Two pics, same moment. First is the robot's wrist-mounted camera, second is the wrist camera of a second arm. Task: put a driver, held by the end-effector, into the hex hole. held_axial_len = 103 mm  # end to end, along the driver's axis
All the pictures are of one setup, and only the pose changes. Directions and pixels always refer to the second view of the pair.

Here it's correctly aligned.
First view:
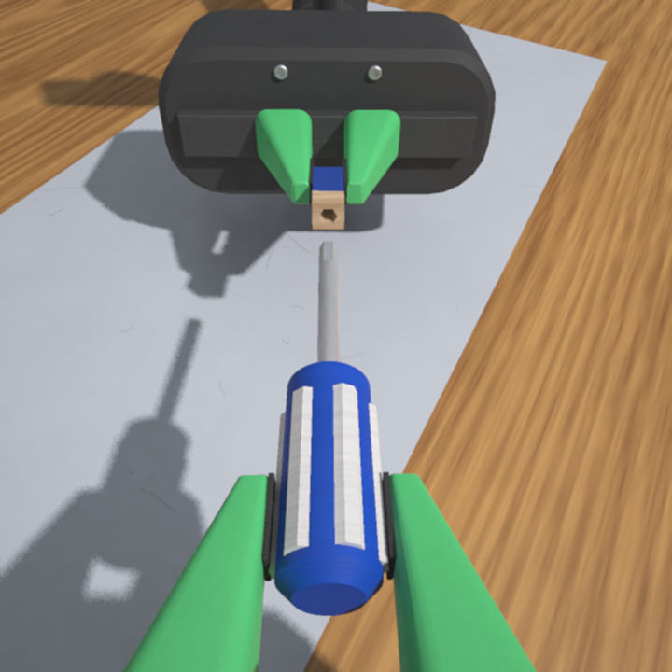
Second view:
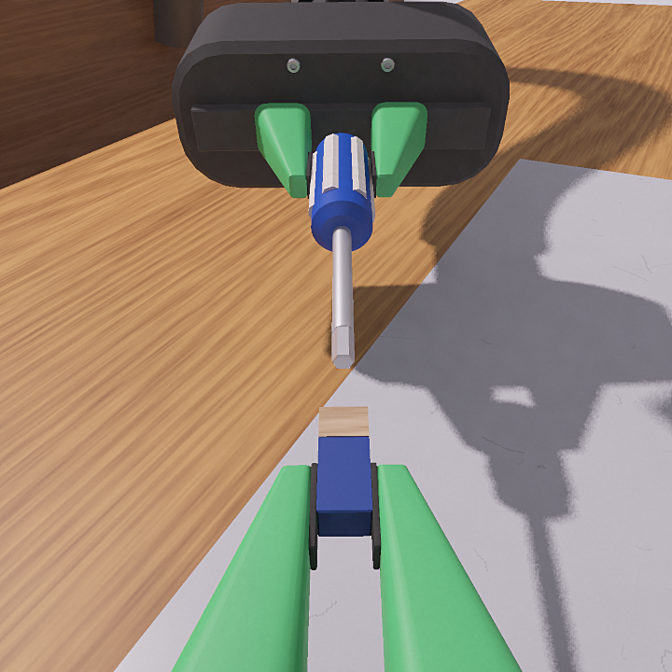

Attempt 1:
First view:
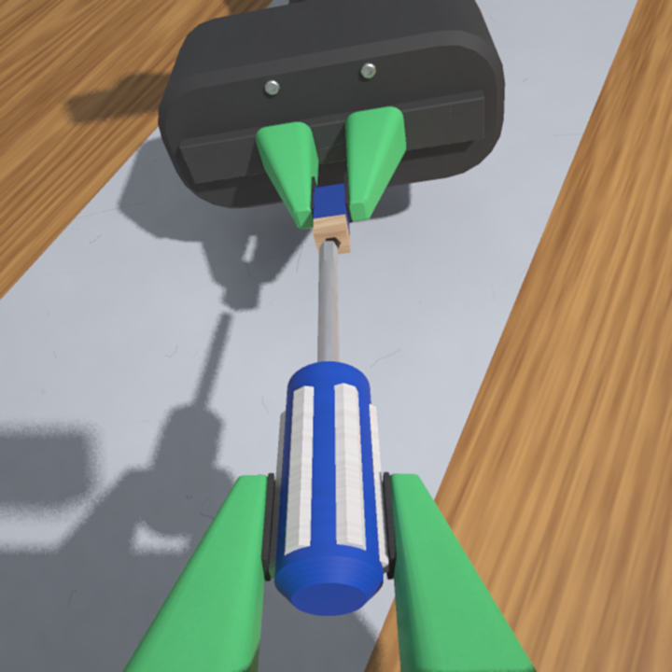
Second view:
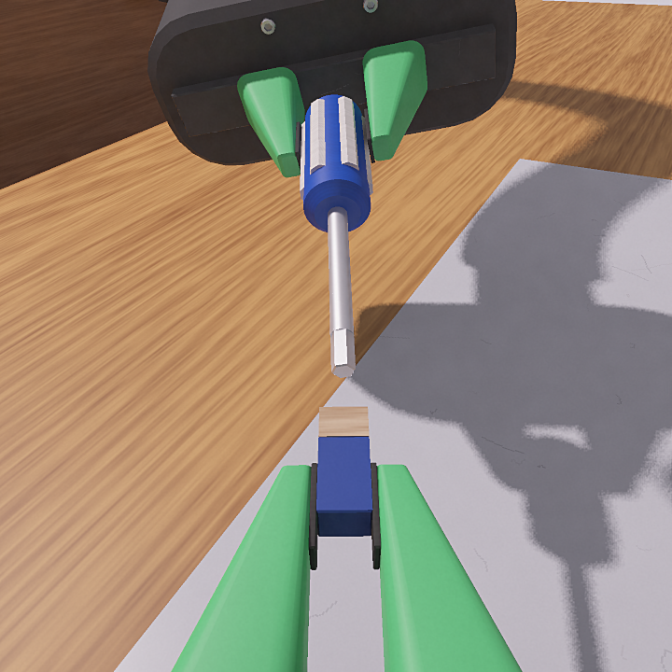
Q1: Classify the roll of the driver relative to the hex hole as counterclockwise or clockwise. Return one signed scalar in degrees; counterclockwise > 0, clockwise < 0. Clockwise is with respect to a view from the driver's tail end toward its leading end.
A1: -12
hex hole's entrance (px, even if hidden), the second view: [343, 420]
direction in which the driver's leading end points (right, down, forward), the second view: [0.03, 0.76, -0.65]

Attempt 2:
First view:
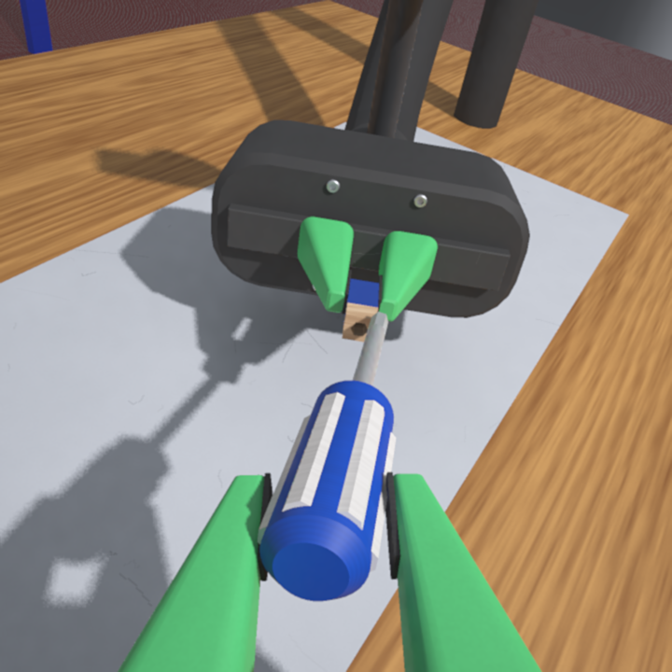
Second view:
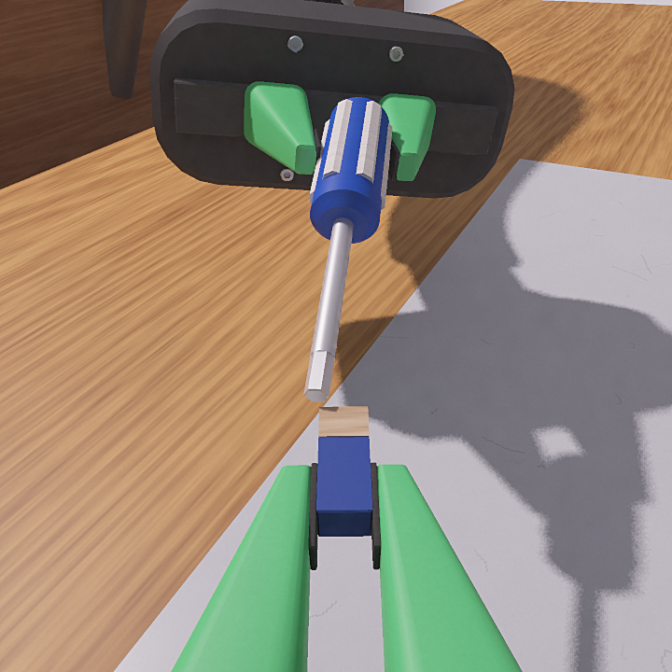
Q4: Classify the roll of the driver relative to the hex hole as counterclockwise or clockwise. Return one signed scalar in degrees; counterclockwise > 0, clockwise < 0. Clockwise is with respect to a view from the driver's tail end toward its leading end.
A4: -6
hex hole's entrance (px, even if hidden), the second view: [343, 420]
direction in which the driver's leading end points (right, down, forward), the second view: [-0.11, 0.77, -0.62]
